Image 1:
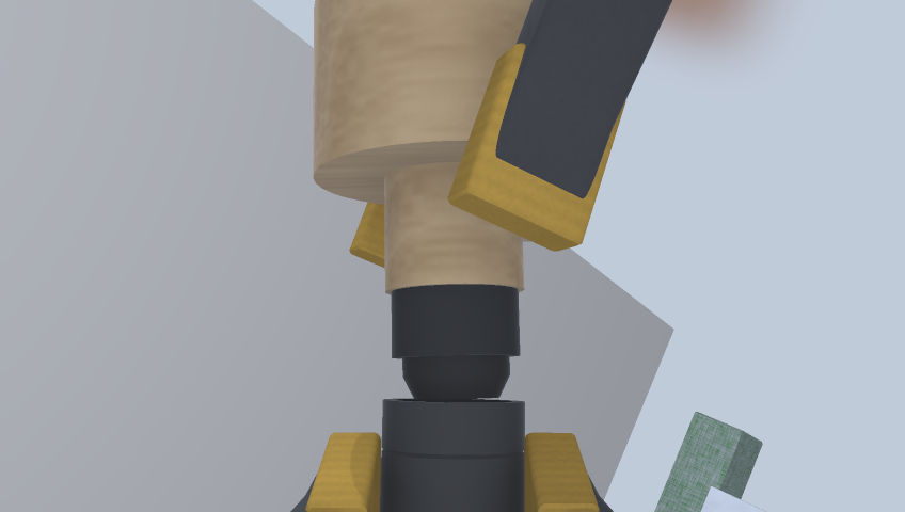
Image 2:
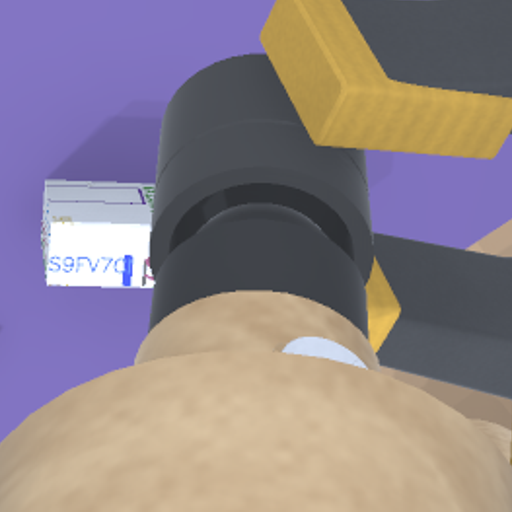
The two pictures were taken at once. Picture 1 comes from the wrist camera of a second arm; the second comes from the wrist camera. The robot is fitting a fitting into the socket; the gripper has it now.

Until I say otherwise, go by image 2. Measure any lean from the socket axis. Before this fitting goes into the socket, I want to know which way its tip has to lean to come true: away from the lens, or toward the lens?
Away from the lens
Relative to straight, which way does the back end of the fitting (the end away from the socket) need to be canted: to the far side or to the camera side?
Camera side
